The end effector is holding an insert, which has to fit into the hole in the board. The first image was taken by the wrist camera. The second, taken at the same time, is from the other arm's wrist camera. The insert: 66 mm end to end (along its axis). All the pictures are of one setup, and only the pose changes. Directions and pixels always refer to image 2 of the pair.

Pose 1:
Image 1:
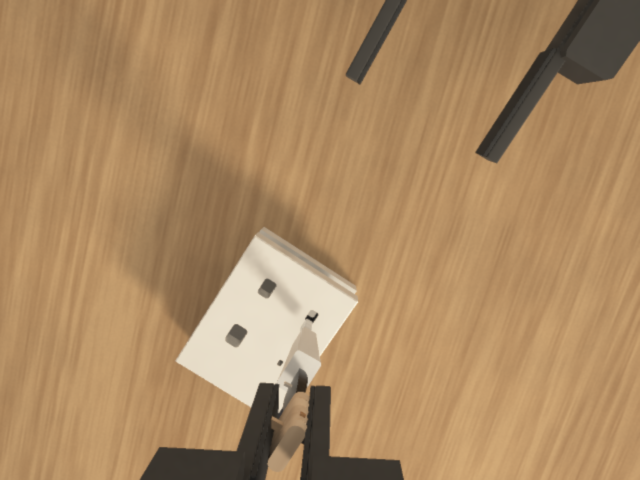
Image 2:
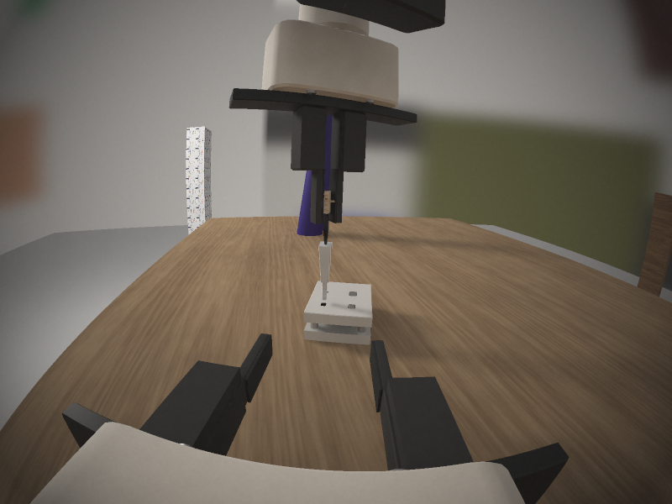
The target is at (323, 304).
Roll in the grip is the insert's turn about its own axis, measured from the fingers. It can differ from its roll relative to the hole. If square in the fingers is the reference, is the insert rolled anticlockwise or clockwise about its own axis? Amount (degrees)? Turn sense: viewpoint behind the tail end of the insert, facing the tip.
Clockwise, 28°

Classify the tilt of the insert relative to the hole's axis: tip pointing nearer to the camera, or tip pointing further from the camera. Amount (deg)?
0°

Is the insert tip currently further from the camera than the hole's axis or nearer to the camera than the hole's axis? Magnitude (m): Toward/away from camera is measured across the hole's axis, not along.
Further, 0.0024 m

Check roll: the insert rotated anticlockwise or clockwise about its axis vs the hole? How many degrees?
Anticlockwise, 3°
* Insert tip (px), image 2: (324, 298)
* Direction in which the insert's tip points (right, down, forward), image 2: [-0.04, 0.96, 0.27]

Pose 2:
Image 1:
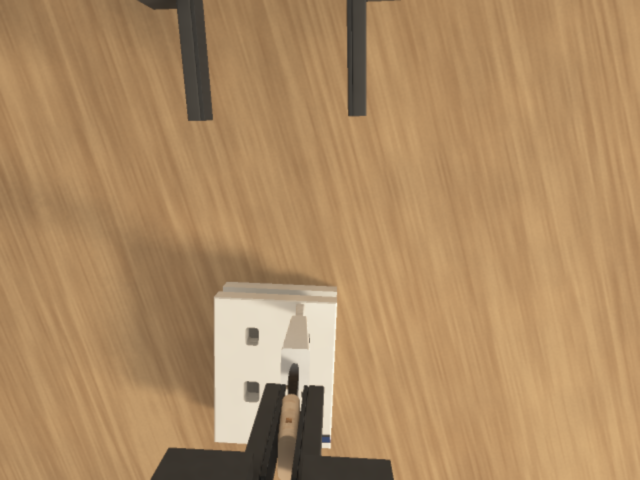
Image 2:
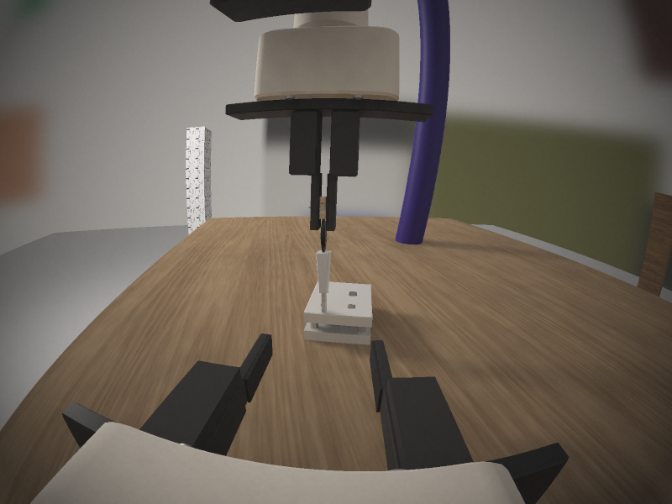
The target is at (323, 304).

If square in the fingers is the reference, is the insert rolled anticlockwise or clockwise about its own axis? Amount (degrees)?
0°

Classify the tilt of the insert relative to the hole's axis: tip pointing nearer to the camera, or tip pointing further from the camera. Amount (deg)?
Nearer, 6°

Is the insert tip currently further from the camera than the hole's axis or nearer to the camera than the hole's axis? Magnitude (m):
Nearer, 0.0106 m

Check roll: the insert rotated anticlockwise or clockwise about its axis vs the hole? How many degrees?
0°
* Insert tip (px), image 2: (324, 311)
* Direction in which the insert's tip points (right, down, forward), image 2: [-0.01, 0.99, 0.16]

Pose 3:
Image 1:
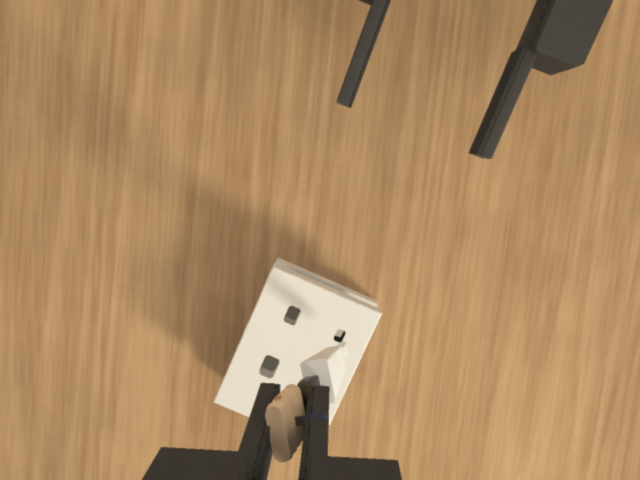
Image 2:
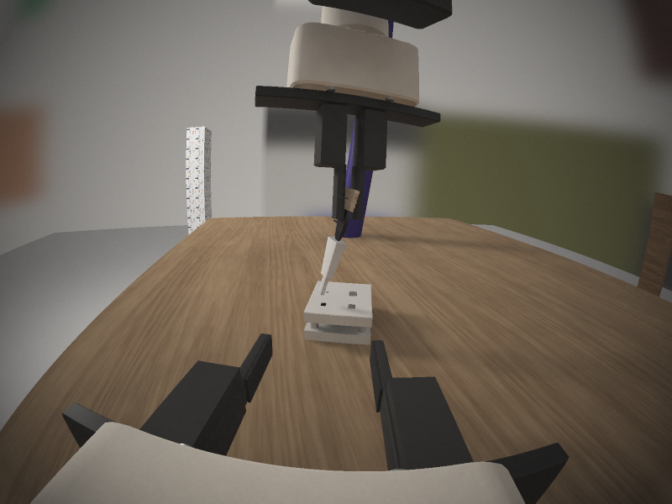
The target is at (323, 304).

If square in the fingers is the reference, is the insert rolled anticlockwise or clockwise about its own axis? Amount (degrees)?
Anticlockwise, 14°

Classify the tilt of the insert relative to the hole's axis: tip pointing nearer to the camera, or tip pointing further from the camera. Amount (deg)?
Further, 1°

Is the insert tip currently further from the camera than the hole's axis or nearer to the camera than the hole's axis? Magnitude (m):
Further, 0.0014 m

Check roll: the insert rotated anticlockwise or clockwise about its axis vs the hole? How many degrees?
Anticlockwise, 36°
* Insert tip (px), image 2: (321, 293)
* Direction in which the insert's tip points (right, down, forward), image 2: [-0.28, 0.92, 0.26]

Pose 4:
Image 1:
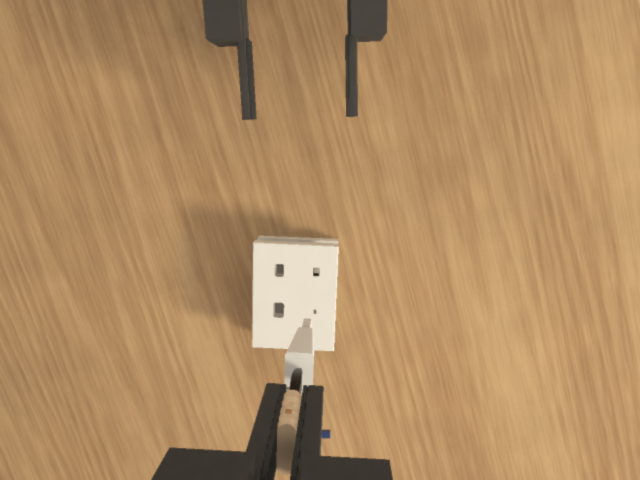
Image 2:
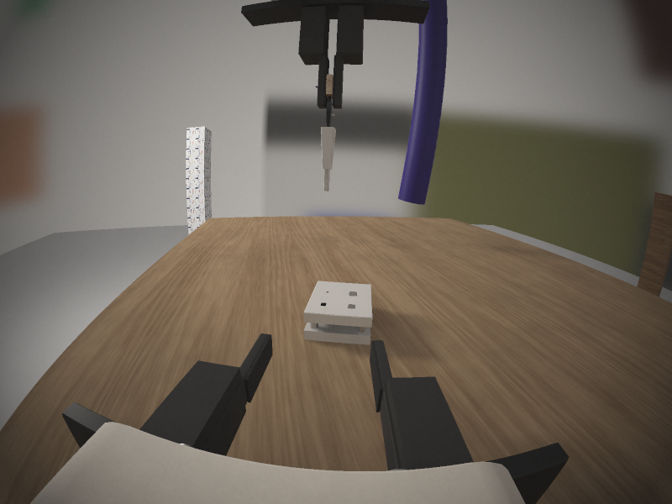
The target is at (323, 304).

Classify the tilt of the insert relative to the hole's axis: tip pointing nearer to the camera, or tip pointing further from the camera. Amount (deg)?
0°

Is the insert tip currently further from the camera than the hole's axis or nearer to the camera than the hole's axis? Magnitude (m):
0.0000 m
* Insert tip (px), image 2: (326, 191)
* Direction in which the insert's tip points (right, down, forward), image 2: [-0.04, 0.96, 0.27]

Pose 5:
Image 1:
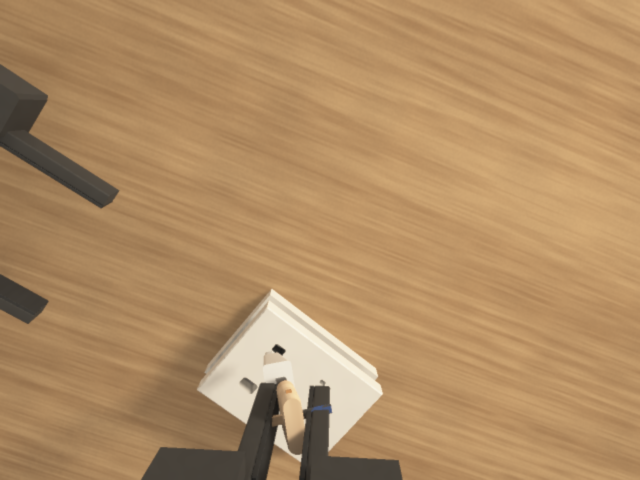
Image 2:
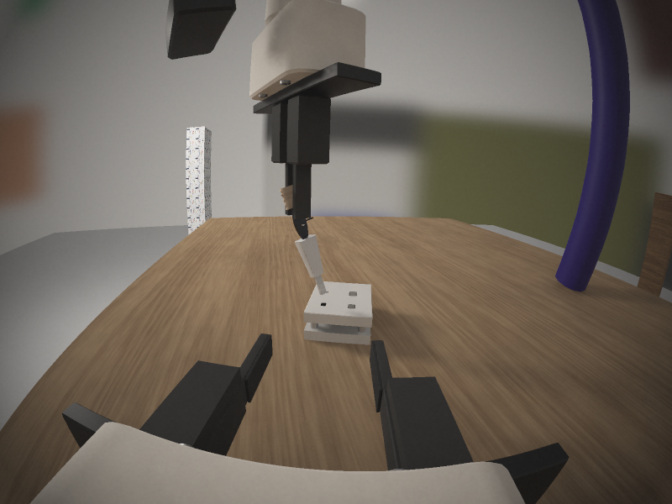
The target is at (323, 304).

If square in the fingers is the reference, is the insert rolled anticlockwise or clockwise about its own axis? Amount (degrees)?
Anticlockwise, 11°

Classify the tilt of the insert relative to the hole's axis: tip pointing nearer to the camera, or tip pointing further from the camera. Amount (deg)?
0°

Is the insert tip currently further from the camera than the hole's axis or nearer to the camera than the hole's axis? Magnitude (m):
Nearer, 0.0029 m

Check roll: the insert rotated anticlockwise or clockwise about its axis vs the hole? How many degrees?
Clockwise, 43°
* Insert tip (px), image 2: (323, 293)
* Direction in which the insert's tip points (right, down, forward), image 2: [0.28, 0.92, 0.27]
